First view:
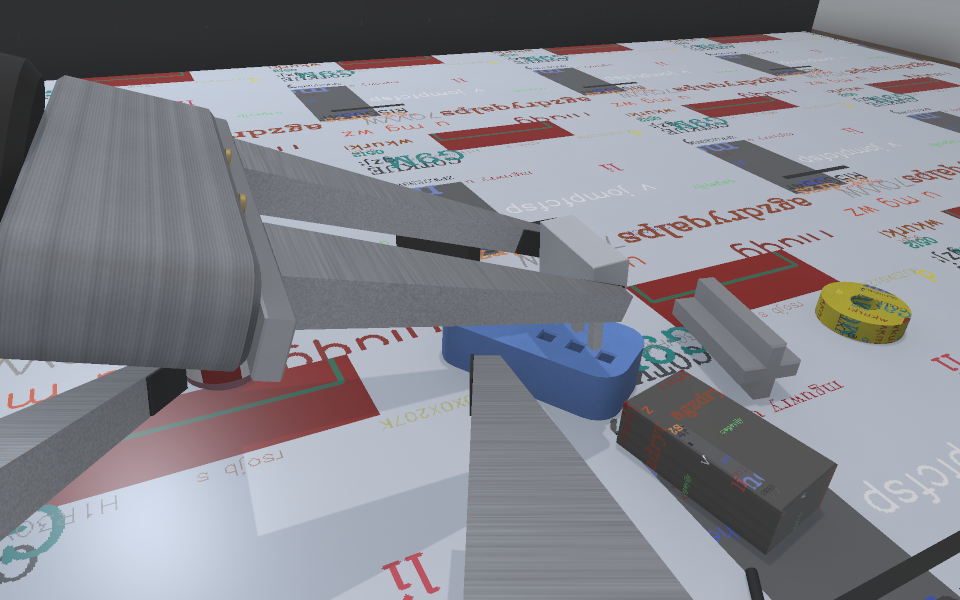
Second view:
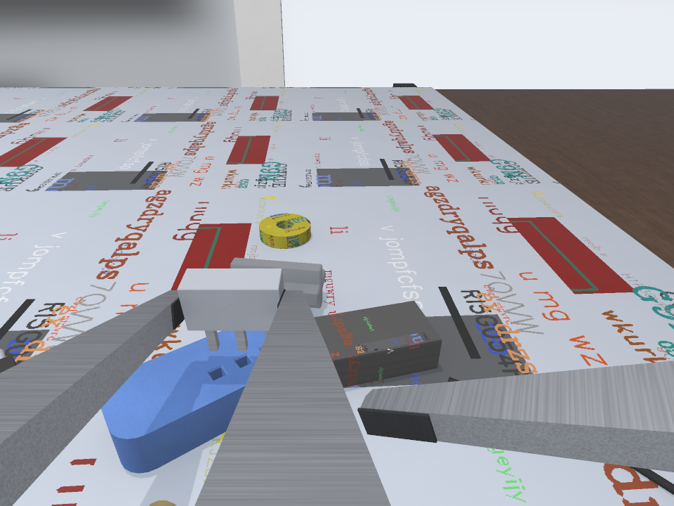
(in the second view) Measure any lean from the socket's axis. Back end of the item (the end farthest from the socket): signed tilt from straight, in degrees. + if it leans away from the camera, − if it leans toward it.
-3.9°
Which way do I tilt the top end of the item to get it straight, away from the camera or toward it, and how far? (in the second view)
Away from the camera, 3.9 degrees
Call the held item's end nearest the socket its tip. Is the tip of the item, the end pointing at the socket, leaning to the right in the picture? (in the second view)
Yes
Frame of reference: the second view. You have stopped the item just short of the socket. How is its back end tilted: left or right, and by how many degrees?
Left, 1.7°
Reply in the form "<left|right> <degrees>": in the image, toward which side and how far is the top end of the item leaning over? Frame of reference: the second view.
left 1.7
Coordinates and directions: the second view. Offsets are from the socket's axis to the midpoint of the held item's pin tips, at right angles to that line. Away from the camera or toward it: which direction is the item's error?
Toward the camera.
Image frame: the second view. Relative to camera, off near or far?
Near
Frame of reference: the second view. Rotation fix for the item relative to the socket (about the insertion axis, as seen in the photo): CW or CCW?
CCW
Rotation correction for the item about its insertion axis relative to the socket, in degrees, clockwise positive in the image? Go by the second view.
-36.6
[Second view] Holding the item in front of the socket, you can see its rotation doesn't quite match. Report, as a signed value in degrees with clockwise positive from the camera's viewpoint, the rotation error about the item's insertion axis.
+36.6 degrees
